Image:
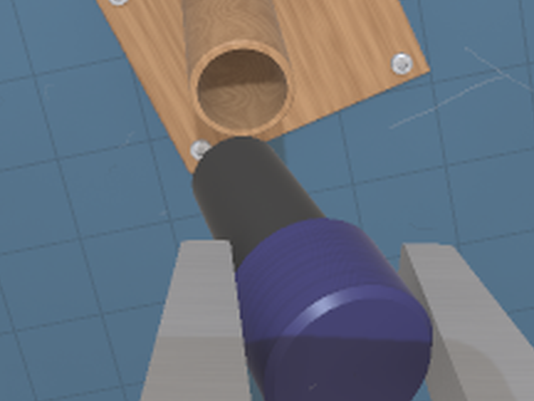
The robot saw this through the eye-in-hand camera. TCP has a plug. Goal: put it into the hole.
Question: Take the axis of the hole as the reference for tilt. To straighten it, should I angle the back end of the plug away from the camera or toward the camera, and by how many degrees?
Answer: Toward the camera, 2.7 degrees
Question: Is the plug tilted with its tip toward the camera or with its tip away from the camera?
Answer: It's tilted 2.7° with its tip toward the camera.
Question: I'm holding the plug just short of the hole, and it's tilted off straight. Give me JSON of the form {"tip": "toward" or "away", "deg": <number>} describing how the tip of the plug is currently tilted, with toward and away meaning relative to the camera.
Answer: {"tip": "toward", "deg": 2.7}
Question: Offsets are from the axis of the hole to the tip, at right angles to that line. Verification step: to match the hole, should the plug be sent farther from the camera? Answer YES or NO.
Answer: YES
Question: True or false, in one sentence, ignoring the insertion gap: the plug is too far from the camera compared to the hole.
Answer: False, it is not too far from the camera.
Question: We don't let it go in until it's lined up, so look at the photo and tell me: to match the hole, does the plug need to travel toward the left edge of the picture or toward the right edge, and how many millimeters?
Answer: Toward the right edge, 3 mm
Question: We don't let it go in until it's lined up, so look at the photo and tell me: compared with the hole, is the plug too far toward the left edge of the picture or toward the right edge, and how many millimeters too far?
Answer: Toward the left edge, 3 mm
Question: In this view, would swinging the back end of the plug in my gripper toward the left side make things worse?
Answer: No
